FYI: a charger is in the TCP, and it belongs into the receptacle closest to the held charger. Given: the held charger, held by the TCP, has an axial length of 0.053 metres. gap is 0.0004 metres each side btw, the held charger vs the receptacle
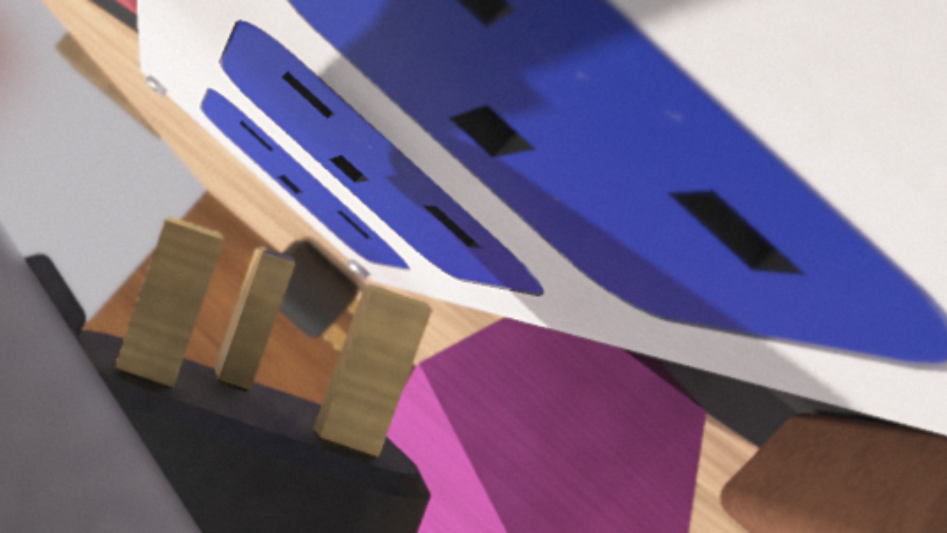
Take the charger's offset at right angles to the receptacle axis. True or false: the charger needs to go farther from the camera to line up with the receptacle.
True

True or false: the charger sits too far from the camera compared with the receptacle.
False

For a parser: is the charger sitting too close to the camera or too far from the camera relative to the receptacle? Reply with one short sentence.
It is too close to the camera.

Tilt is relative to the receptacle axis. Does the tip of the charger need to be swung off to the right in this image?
Yes.
